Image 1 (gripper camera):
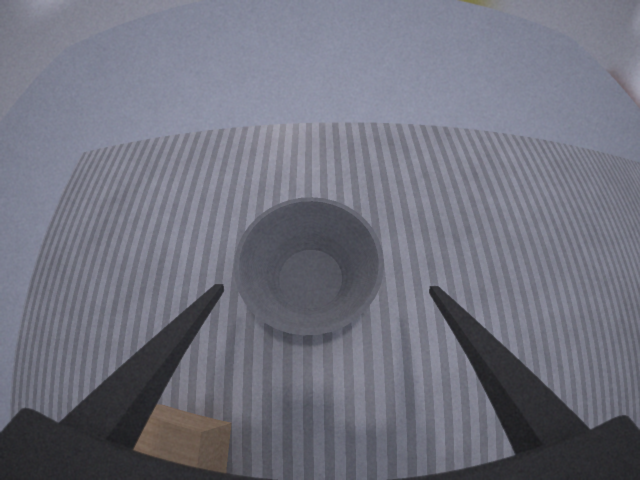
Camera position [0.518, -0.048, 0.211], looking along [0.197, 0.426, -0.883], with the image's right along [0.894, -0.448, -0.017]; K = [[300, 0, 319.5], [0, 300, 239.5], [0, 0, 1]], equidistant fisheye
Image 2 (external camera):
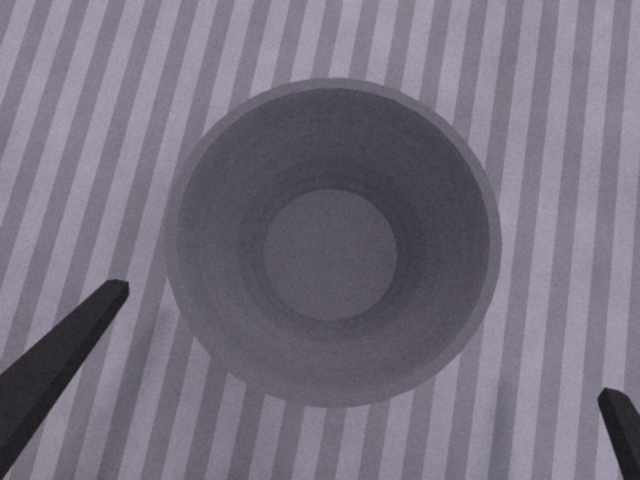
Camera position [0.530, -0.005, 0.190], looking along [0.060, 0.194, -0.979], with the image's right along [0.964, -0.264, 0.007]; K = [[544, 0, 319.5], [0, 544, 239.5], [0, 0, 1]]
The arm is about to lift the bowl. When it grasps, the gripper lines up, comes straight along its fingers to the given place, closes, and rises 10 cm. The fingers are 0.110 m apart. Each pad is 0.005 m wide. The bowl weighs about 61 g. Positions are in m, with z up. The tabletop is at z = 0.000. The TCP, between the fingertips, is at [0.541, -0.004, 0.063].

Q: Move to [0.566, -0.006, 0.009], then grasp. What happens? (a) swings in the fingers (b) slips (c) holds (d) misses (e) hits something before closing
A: e

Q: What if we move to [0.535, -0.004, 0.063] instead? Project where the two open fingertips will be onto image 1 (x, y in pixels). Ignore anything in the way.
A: [213, 292] and [419, 294]

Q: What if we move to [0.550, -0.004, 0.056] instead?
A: [242, 284] and [437, 285]

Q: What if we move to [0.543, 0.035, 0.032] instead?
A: [222, 252] and [384, 254]
